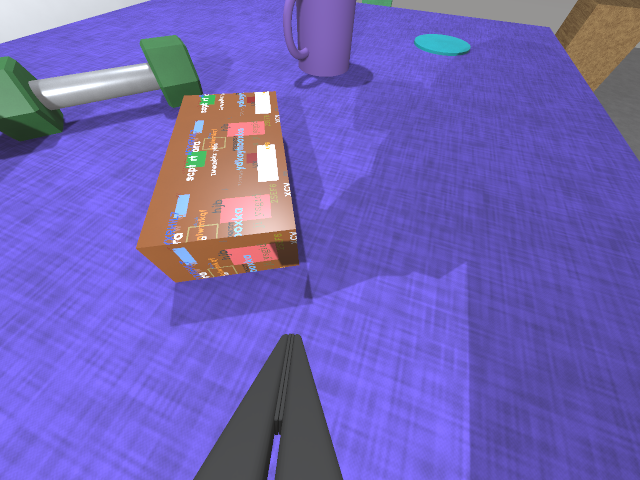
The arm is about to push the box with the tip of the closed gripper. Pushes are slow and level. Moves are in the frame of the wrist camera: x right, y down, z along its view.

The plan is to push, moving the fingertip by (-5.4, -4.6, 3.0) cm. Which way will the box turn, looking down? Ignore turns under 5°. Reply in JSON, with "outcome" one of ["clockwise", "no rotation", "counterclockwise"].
{"outcome": "clockwise"}
